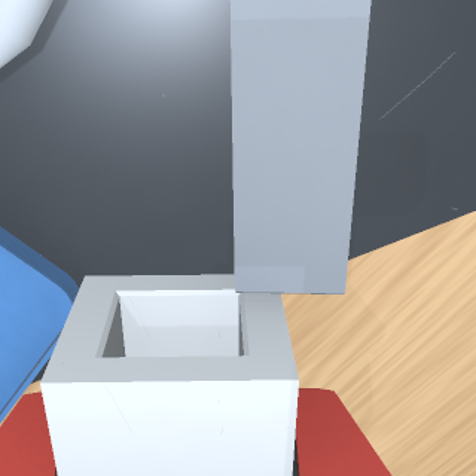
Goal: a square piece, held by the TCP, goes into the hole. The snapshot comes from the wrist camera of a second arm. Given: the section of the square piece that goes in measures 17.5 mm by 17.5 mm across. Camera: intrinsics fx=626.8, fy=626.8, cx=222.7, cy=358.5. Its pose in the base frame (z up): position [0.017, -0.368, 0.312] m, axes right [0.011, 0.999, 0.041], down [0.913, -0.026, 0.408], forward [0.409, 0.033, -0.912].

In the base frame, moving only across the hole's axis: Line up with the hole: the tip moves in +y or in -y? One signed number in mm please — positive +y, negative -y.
-19.1
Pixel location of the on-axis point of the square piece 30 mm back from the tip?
(296, 82)
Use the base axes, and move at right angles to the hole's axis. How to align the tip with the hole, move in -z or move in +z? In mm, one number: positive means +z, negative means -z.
13.8
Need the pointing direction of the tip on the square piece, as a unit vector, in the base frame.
[0.99, 0.02, -0.14]
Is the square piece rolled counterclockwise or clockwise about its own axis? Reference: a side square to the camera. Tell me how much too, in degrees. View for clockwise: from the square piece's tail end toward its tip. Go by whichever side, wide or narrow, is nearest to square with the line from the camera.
counterclockwise, 0.8 degrees
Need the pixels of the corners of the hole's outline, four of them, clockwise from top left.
(119, 292), (239, 291), (244, 353), (100, 355)
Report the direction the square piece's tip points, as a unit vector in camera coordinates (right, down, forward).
[0.02, 0.84, 0.54]
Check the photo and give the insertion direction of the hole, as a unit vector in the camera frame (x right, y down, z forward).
[0.01, 0.85, 0.53]
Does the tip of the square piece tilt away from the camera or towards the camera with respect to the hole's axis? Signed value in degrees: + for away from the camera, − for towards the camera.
0.8
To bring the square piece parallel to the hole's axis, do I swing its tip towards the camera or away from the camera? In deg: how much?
towards, 0.8 degrees
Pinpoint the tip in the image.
(289, 271)
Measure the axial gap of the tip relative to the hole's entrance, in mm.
1.5 mm
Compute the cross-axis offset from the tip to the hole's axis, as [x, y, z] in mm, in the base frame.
[1.8, -19.1, 13.8]
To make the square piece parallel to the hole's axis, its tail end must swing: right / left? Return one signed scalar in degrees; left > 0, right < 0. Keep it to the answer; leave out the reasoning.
-1.1
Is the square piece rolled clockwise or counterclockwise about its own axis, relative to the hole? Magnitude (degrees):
clockwise, 6.0 degrees
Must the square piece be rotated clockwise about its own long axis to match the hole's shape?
no
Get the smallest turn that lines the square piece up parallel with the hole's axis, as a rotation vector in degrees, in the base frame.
[0, -1, -1]
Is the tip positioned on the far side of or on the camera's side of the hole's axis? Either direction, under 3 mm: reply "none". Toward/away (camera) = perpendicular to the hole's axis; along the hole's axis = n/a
far side
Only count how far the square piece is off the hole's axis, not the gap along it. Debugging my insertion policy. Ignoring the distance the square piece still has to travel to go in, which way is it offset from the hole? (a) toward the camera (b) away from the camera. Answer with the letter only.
b
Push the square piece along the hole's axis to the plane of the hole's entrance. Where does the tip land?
(289, 279)
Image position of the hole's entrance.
(176, 320)
